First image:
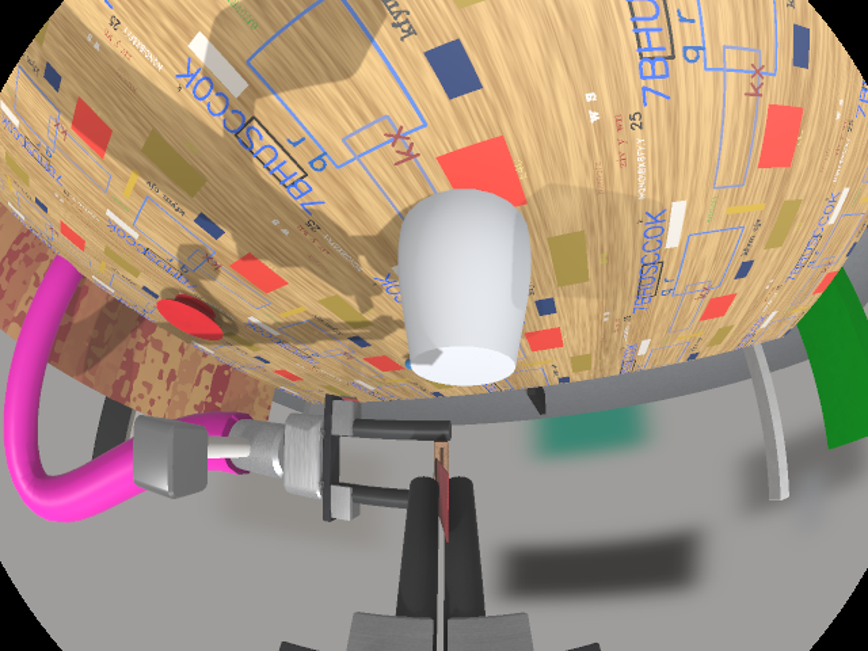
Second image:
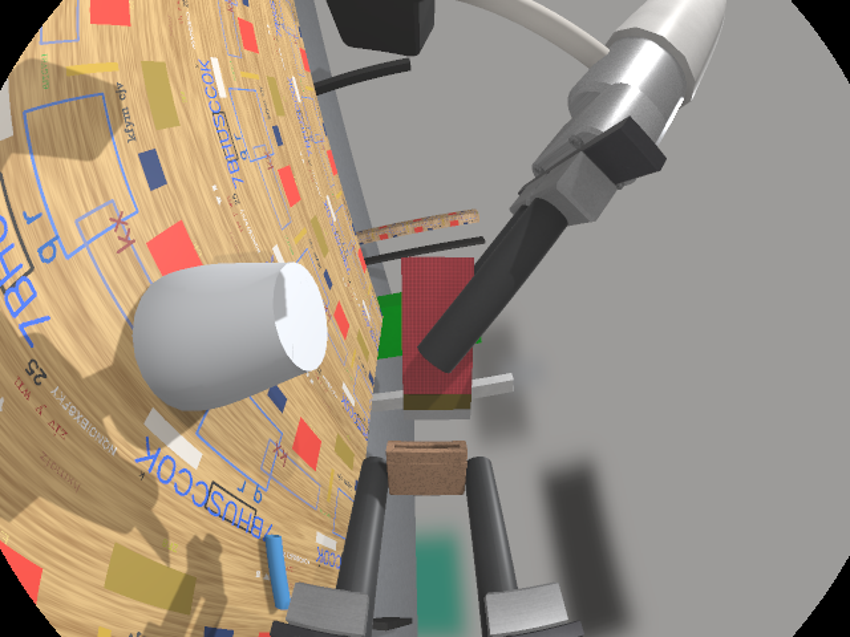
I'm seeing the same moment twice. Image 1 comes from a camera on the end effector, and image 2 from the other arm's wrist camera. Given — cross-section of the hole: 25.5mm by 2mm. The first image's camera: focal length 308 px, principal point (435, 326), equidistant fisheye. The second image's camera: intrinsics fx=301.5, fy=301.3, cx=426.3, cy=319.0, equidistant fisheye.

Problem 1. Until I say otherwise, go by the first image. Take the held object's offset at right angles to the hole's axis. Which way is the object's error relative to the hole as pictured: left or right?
Left
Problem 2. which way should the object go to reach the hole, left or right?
right
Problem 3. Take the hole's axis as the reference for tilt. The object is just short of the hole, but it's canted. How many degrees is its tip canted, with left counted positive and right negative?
+3°
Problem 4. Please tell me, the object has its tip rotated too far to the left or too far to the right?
Too far to the left.
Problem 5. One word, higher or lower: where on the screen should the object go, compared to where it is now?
higher
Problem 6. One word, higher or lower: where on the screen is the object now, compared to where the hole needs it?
lower
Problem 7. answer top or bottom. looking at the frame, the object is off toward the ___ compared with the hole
bottom
